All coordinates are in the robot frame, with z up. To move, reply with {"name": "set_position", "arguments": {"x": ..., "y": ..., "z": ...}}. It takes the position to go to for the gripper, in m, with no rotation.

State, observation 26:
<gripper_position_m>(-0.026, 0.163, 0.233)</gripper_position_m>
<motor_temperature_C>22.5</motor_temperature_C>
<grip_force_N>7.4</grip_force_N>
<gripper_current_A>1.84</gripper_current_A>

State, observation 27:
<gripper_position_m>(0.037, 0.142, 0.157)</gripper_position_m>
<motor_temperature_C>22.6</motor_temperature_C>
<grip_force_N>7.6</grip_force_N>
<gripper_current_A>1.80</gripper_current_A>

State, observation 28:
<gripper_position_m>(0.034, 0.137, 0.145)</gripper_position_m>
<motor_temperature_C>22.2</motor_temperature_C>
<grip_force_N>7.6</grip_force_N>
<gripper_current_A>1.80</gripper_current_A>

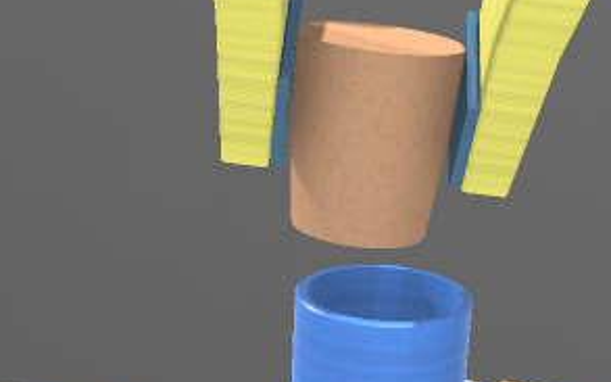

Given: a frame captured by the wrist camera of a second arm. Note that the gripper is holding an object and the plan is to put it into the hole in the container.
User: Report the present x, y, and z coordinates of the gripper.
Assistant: (0.034, 0.137, 0.145)
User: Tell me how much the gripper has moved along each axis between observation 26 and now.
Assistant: (0.060, -0.026, -0.088)
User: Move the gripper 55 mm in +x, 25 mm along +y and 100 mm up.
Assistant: {"name": "set_position", "arguments": {"x": 0.089, "y": 0.162, "z": 0.245}}
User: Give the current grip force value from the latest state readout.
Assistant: 7.6 N
